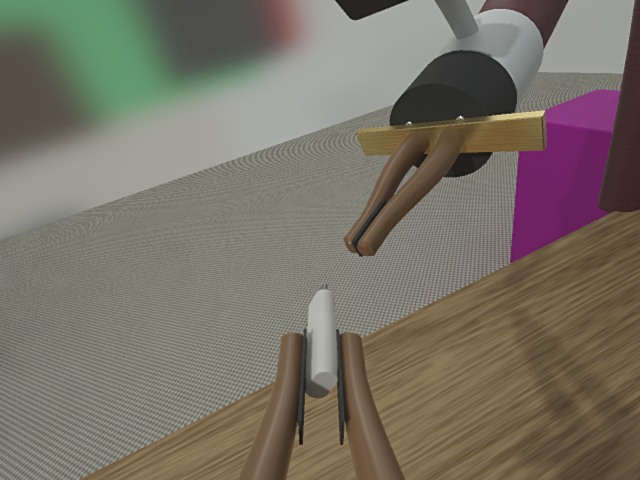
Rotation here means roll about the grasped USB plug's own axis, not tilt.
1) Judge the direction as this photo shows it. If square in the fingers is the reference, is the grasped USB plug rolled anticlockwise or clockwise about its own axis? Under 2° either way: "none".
Clockwise

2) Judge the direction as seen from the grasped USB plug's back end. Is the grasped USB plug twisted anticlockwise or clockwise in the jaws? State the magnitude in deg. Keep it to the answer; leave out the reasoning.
Clockwise, 25.6°

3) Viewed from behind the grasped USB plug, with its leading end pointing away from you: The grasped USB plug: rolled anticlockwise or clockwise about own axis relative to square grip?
Clockwise
